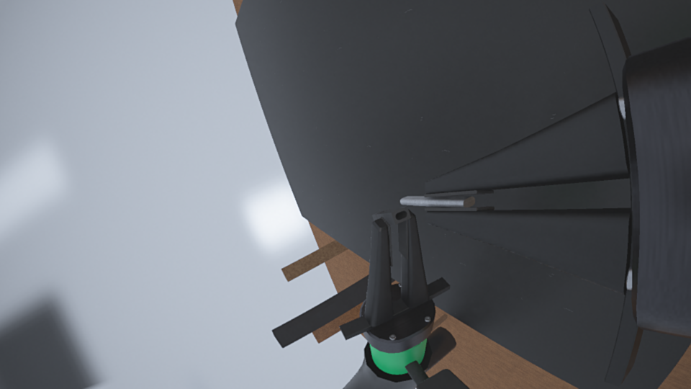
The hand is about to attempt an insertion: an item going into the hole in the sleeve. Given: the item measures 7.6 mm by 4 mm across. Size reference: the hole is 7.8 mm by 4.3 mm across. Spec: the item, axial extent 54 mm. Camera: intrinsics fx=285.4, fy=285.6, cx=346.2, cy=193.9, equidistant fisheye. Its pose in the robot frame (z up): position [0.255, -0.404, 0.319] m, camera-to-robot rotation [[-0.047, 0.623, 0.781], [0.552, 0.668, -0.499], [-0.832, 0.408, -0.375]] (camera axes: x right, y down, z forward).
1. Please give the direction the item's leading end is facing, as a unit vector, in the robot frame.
[0.76, -0.65, -0.08]
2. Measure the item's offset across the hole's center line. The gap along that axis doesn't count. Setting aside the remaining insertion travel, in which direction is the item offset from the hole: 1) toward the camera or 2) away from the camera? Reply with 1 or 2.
2
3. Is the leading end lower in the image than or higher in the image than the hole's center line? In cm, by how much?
higher, 0.83 cm
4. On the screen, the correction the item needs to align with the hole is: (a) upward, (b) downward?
(b) downward
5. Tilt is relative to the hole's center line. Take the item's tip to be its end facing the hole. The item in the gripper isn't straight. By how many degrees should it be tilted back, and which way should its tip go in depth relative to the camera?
5°, tip away from the camera
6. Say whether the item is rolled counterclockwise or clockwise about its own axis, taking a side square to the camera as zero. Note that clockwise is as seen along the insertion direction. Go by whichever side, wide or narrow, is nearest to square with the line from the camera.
counterclockwise
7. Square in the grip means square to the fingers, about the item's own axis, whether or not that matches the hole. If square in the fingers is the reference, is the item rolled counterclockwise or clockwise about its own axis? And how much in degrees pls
counterclockwise, 17°
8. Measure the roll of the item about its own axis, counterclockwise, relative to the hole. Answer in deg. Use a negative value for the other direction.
0
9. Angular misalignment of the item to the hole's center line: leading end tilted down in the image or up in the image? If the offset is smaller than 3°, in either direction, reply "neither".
up
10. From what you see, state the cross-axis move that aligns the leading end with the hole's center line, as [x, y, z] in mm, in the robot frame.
[4.3, 5.2, 6.1]
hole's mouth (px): (401, 215)
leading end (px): (405, 200)
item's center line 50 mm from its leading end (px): (462, 202)
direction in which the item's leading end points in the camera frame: [-0.33, 0.00, 0.94]
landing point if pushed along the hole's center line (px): (404, 200)
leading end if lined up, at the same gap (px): (402, 215)
